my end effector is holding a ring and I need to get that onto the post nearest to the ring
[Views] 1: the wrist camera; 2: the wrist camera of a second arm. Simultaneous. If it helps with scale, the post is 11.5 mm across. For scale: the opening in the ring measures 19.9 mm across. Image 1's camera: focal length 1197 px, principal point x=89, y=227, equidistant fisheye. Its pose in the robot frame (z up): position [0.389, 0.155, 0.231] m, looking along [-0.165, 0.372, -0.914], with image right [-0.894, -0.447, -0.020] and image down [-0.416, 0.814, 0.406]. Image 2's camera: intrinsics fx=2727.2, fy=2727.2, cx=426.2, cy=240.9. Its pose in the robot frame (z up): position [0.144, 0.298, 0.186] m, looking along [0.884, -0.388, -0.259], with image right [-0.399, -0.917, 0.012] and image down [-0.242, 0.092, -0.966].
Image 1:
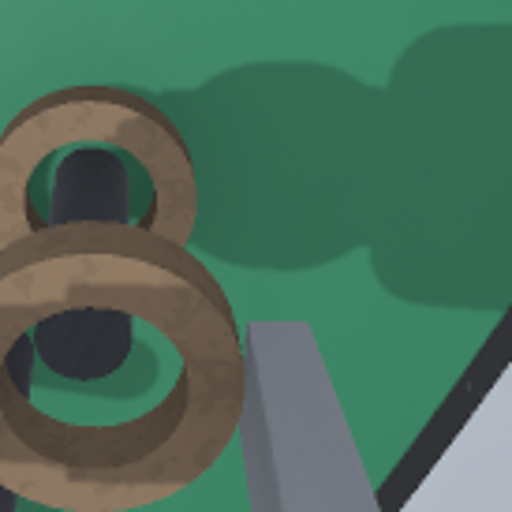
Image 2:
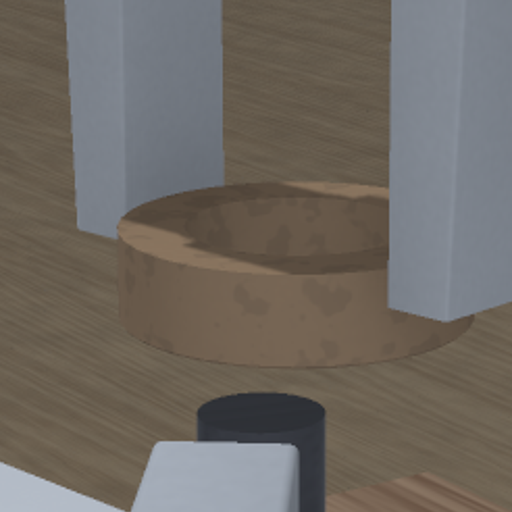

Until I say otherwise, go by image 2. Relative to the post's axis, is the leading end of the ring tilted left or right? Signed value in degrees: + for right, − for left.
0
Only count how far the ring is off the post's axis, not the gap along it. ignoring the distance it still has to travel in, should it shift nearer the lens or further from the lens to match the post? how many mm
nearer the lens, 1.4 mm
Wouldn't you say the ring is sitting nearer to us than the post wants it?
No
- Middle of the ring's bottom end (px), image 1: x=94, y=351
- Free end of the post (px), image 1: x=83, y=338
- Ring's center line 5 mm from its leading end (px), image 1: x=93, y=375
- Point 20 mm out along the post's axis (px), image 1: x=78, y=433
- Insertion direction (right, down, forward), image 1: [0.02, -0.41, 0.91]
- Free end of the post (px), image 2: x=261, y=412
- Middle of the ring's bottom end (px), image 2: x=297, y=315
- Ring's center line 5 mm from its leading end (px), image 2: x=297, y=261
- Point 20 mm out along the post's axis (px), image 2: x=260, y=194
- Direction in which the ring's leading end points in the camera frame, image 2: [-0.01, 0.96, 0.26]
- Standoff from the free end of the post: 8.6 mm
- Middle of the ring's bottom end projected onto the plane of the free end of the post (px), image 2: x=297, y=407
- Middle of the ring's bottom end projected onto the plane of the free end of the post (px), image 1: x=95, y=314
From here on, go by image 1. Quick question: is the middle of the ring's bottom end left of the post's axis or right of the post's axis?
Right
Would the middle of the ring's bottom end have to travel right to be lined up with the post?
No
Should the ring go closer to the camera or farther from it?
Farther
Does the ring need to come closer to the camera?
No.
